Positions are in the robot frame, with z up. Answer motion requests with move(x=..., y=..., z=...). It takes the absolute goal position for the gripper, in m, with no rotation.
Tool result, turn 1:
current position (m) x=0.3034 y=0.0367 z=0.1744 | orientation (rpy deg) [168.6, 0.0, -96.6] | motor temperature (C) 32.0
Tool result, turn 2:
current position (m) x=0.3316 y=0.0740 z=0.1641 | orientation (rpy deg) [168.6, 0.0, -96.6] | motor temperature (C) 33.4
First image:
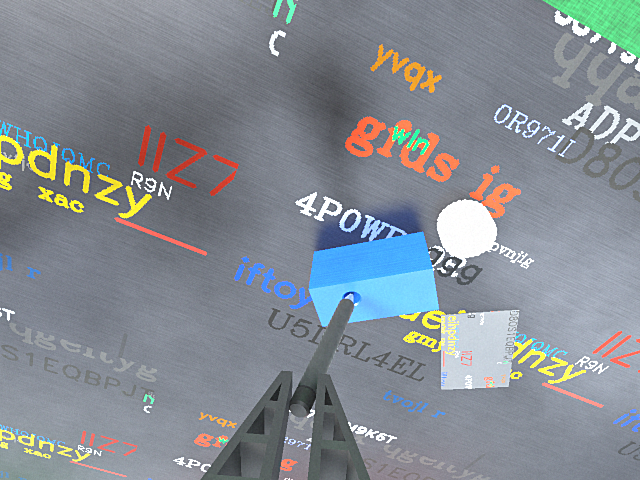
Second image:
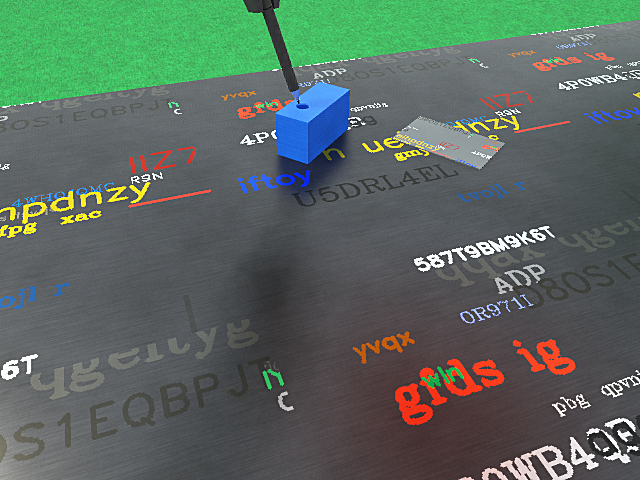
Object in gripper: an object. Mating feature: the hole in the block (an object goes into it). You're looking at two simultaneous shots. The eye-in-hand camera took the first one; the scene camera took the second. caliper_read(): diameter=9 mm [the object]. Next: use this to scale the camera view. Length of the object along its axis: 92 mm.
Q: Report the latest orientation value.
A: [168.6, 0.0, -96.6]
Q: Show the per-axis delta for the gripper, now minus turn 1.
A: x=0.0282 y=0.0373 z=-0.0103
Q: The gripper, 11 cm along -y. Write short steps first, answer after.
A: Now at x=0.3316 y=0.0740 z=0.1641
Move by x=0.0000 y=-0.1100 z=0.0000
x: 0.3316 + 0.0000 = 0.3316
y: 0.0740 - 0.1100 = -0.0360
z: 0.1641 + 0.0000 = 0.1641
Final answer: move(x=0.3316, y=-0.0360, z=0.1641)
